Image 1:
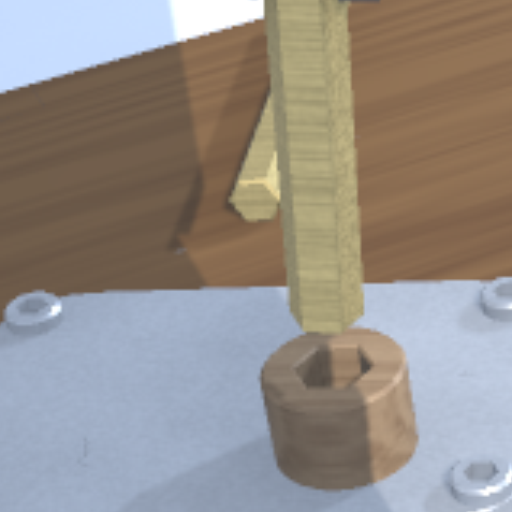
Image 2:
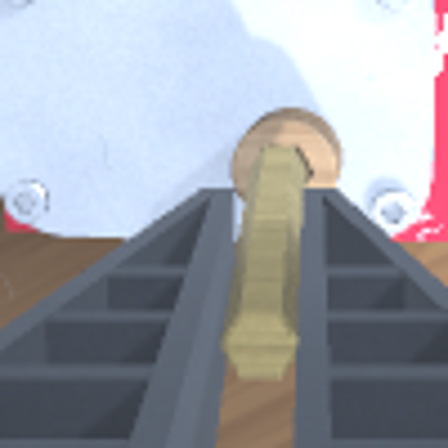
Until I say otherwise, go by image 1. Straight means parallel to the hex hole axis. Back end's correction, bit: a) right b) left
b

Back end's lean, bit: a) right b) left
a

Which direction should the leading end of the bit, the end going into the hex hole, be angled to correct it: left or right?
right

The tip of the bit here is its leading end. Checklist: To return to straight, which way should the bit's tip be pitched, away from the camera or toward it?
The tip should be pitched 5° toward the camera.

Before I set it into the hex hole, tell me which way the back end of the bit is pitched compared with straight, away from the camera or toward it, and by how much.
Toward the camera by 5°

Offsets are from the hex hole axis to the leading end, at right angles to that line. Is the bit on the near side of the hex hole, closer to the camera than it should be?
No

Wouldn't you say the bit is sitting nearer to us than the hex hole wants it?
No
